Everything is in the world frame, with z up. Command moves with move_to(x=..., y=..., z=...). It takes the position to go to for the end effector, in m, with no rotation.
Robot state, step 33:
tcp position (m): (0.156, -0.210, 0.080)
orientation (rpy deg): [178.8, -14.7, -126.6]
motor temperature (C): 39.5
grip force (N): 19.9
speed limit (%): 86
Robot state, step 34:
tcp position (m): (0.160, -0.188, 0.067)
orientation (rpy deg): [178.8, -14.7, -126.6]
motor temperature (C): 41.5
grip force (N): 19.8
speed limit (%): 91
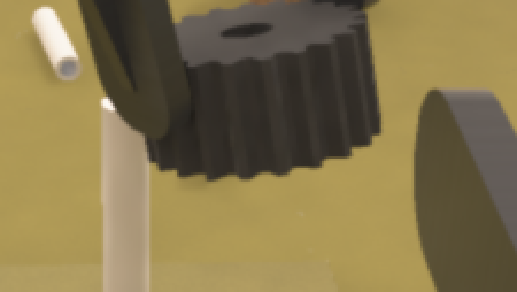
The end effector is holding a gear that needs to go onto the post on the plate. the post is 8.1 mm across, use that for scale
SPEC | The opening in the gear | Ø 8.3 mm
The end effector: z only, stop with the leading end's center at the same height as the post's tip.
move_to(x=0.160, y=-0.188, z=0.062)
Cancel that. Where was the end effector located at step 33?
(0.156, -0.210, 0.080)
